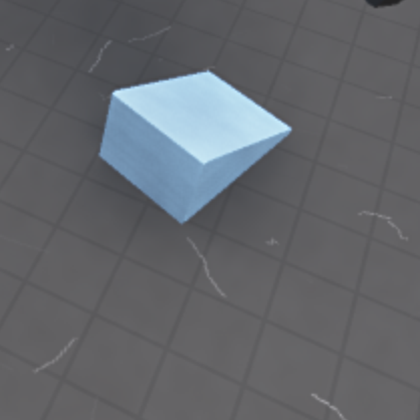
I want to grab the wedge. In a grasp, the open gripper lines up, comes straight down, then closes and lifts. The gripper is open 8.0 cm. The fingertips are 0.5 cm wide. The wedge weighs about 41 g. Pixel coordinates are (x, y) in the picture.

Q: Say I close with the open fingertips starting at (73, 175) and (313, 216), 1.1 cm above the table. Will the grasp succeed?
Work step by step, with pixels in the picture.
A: Way in: clear.
The fingers overlap it by 2.2 cm from their tips.
They meet a corner or a slope.
That's too steep for friction to hold.
Answer: No
